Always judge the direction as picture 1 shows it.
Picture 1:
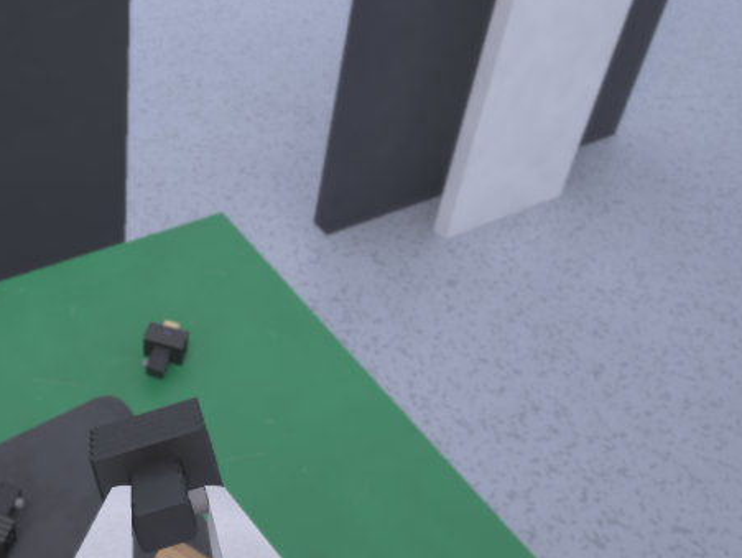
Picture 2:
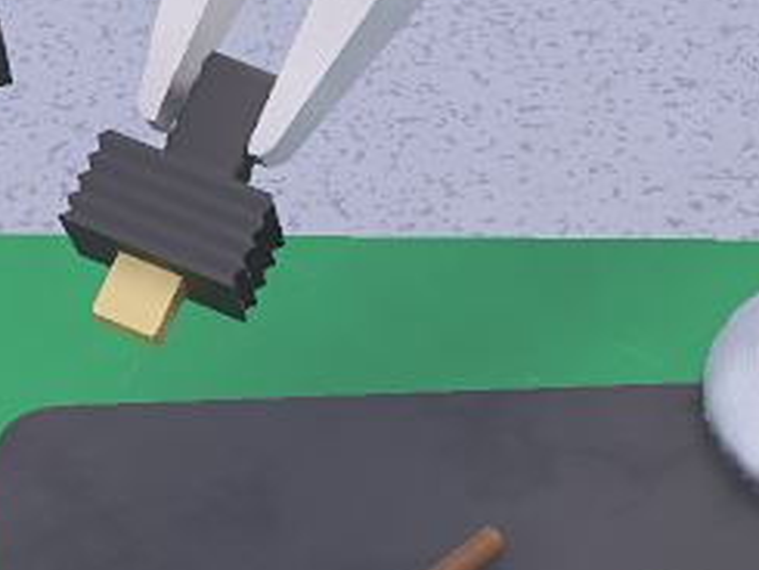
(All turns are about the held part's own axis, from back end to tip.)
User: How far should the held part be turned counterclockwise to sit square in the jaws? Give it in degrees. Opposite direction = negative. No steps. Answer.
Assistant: -16.2
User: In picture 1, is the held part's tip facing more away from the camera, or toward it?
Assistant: away
